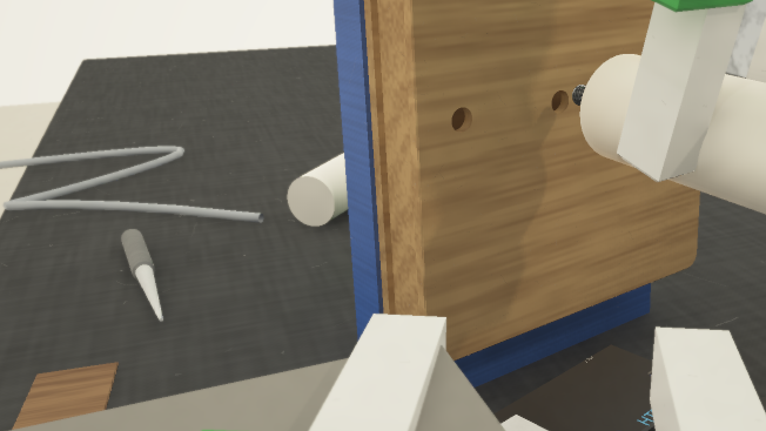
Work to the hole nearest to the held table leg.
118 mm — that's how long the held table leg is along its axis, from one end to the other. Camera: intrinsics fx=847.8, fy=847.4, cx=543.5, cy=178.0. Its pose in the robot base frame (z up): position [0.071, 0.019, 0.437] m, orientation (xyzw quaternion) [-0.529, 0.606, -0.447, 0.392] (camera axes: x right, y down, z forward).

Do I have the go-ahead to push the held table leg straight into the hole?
Not yet. Swing the held table leg's rear end 2.3 degrees toward the top of the picture and 7.3 degrees away from the viewer, pivoting on its tip. Move the held table leg 0.0031 m toward the bottom of the picture and 0.0006 m away from the viewer. Then push it straight in.

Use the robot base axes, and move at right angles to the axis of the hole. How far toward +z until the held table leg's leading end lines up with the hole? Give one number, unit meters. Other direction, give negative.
-0.0032

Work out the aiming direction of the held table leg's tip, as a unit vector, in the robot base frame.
[0.90, 0.43, 0.00]

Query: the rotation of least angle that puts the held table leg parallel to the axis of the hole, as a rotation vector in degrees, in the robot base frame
[0, 0, 8]

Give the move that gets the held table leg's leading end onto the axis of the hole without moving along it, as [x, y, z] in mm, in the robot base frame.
[-0.2, 0.3, -3.2]
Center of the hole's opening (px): (560, 101)
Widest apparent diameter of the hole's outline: 23 px
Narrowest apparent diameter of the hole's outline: 17 px
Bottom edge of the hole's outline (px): (557, 113)
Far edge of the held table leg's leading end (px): (588, 96)
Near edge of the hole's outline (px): (551, 100)
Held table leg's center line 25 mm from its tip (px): (638, 111)
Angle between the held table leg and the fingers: 74.0 degrees
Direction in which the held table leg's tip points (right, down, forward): [-0.55, -0.25, 0.80]
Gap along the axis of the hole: 0.0078 m
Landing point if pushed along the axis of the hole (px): (561, 90)
